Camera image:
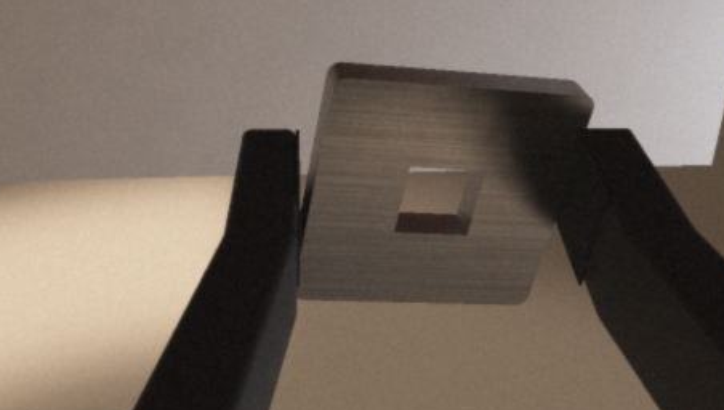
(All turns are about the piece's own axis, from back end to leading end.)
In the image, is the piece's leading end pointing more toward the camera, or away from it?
away

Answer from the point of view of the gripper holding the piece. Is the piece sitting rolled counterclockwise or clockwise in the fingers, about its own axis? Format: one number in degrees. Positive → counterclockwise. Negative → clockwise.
-9

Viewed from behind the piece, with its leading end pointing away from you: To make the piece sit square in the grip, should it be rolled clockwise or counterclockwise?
counterclockwise

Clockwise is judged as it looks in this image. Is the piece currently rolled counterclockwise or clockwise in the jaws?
clockwise

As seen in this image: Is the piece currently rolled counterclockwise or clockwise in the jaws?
clockwise
